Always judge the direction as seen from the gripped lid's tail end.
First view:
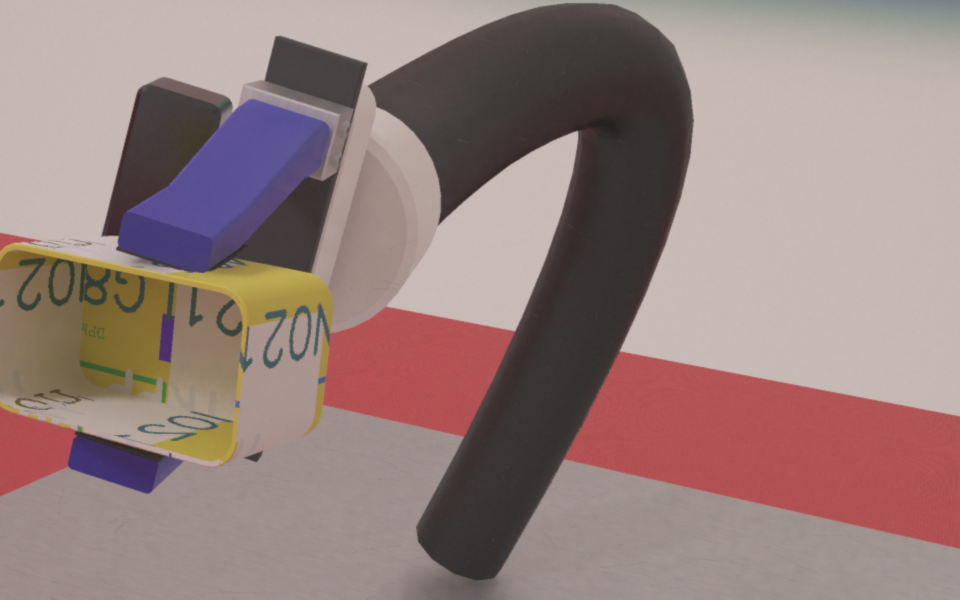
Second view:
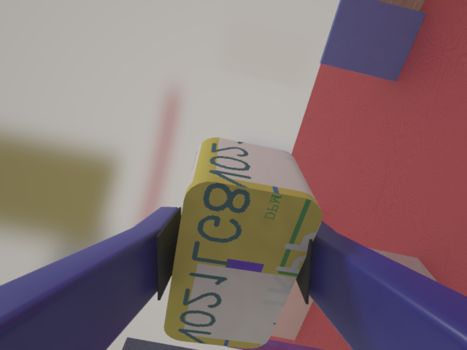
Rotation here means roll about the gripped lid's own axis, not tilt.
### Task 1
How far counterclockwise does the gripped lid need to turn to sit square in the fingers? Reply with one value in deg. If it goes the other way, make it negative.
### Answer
11.3
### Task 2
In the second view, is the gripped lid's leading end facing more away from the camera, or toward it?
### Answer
Away
